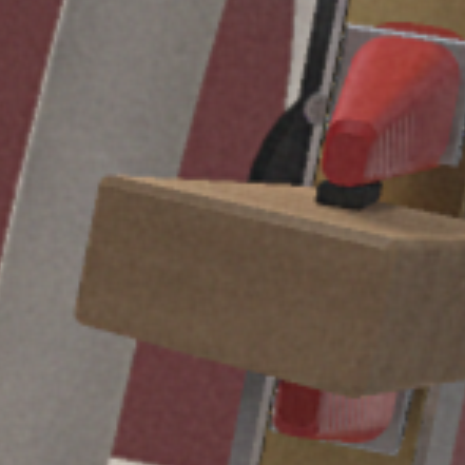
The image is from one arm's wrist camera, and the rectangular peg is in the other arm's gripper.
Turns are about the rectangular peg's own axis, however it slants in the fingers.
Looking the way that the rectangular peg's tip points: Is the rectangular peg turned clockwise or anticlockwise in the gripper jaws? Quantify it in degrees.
anticlockwise, 1 deg
